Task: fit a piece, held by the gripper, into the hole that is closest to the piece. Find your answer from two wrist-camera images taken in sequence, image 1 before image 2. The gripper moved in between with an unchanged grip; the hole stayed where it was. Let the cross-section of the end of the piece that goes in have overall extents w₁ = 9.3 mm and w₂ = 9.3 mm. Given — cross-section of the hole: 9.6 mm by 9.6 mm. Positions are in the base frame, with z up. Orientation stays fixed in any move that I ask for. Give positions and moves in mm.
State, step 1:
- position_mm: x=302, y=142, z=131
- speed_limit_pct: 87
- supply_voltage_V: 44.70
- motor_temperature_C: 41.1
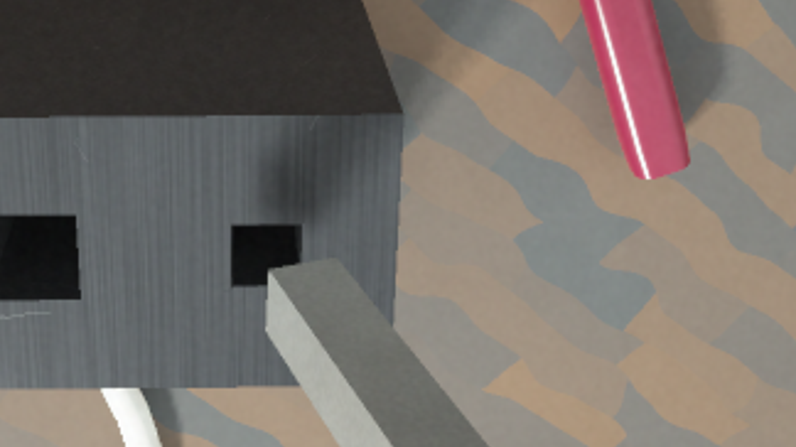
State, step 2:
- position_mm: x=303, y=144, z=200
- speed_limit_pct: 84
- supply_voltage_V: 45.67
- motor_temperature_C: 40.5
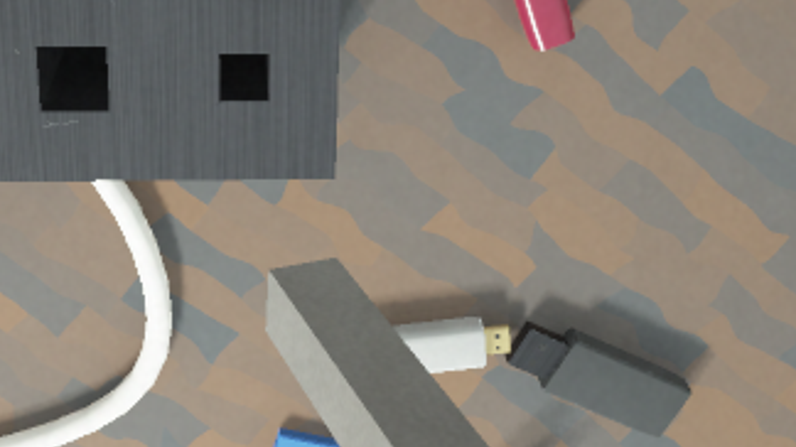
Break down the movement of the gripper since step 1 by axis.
x=1, y=2, z=69
